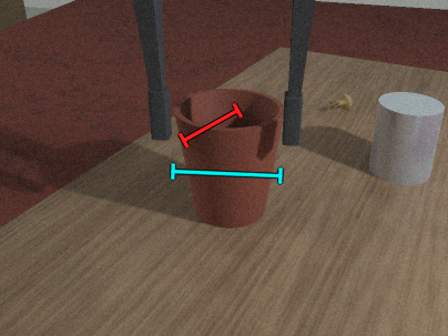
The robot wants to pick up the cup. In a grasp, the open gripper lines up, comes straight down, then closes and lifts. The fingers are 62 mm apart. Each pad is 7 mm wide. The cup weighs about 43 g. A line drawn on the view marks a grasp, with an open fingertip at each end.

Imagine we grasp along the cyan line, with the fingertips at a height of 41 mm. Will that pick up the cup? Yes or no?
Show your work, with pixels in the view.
Open fingertips: (172, 171) and (280, 175)
Way in: clear.
The fingers overlap it by 30 mm from their tips.
They meet a corner or a slope.
That's too steep for friction to hold.
Answer: No
